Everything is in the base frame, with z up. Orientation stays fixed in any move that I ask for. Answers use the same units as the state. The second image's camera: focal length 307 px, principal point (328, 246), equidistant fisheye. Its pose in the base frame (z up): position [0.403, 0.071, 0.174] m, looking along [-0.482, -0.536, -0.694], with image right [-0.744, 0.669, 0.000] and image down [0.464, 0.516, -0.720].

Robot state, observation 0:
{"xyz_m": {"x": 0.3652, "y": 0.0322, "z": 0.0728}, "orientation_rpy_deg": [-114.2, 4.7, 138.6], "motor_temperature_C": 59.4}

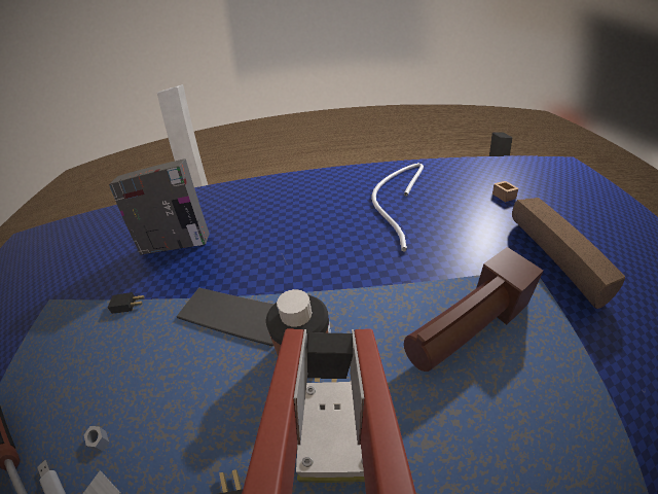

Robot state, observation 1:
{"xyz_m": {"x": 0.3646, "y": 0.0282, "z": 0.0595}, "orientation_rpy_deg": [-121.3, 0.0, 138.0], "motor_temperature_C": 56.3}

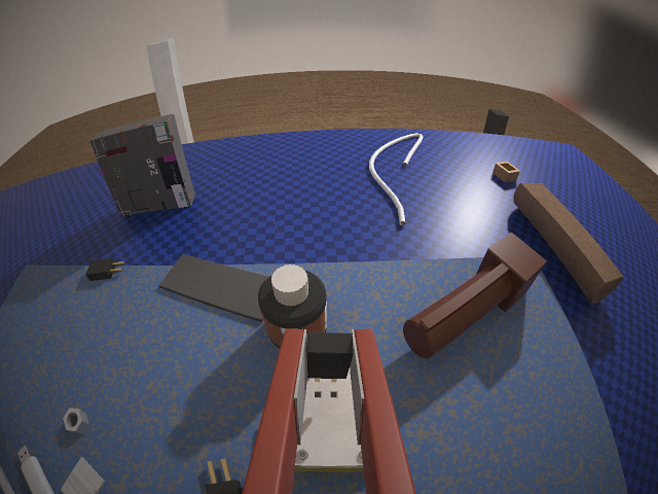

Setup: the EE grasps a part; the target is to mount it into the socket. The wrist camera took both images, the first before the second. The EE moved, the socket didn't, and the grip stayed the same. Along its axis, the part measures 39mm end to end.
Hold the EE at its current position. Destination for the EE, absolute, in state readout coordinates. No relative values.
{"x": 0.3646, "y": 0.0282, "z": 0.0595}
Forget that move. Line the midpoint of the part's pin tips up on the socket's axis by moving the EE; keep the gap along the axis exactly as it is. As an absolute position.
{"x": 0.3673, "y": 0.0312, "z": 0.0595}
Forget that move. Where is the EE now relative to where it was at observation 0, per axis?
{"x": -0.0006, "y": -0.0040, "z": -0.0133}
